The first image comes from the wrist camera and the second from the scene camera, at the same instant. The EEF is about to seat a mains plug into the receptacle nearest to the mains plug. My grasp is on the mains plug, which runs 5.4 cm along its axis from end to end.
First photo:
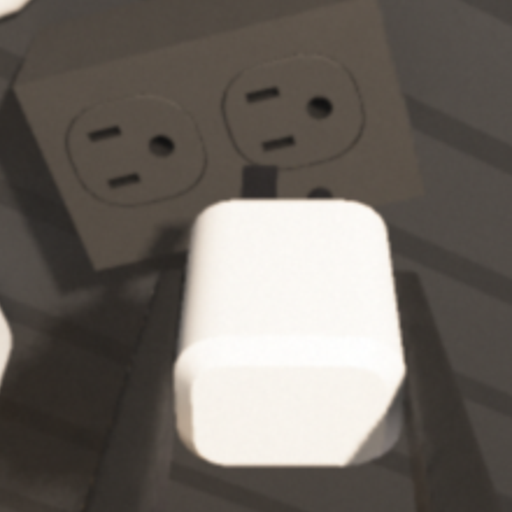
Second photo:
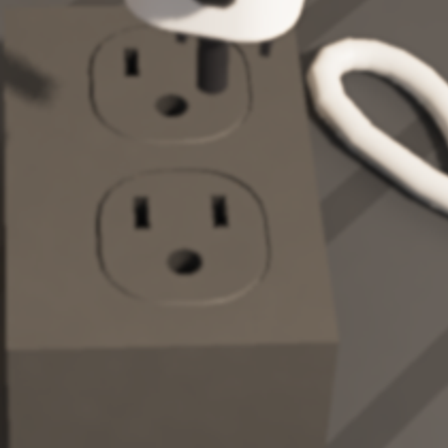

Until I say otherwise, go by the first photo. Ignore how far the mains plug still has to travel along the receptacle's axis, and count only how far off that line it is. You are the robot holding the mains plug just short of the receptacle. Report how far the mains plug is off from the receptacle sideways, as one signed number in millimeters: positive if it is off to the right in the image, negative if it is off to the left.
-1 mm

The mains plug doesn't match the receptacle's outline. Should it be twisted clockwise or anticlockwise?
anticlockwise

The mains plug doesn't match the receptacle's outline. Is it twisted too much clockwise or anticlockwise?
clockwise

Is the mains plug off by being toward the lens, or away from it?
Toward the lens, 4 mm.

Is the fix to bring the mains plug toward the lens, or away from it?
Away from the lens, 4 mm.
